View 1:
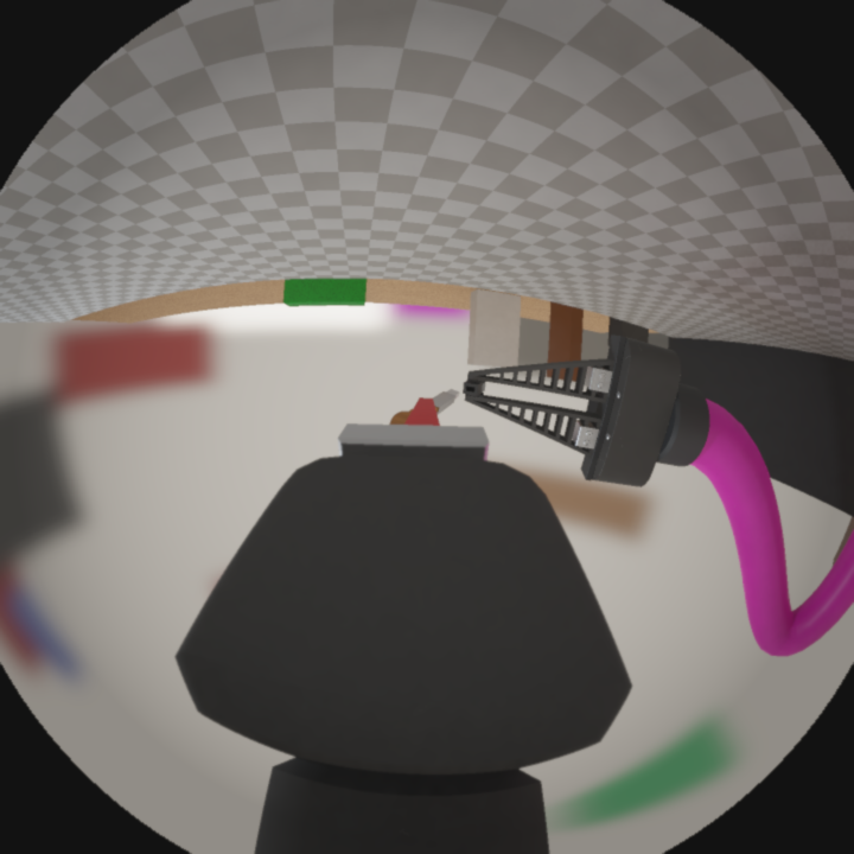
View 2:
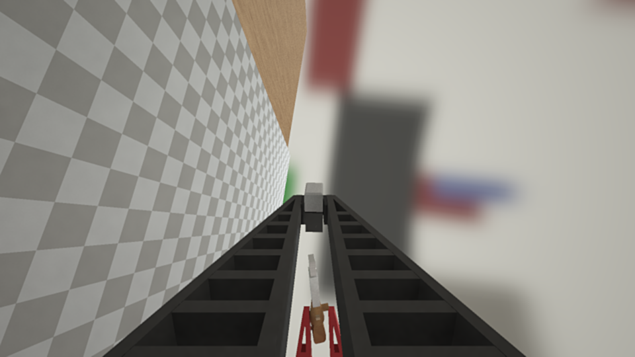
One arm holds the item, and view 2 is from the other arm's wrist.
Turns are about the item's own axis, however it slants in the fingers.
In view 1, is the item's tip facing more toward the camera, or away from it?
Away
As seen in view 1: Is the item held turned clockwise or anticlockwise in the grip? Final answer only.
Clockwise
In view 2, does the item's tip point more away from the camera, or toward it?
Toward
